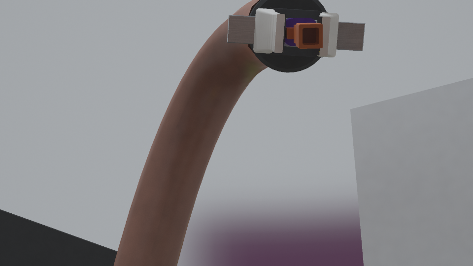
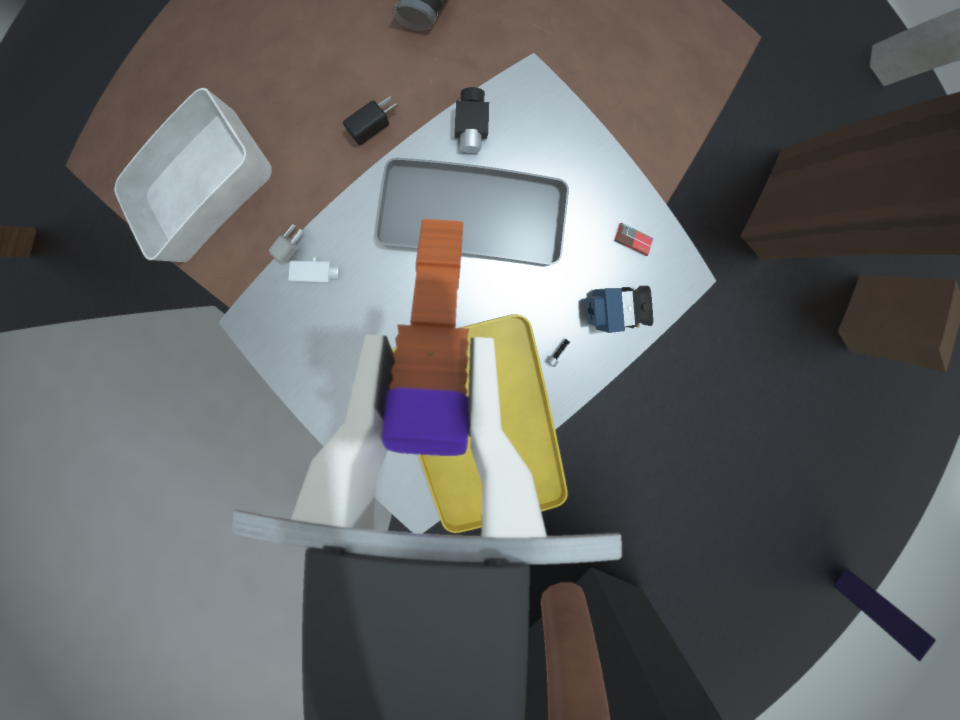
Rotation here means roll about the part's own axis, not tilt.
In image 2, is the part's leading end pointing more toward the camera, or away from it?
Away
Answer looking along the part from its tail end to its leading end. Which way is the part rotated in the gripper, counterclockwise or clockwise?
Clockwise
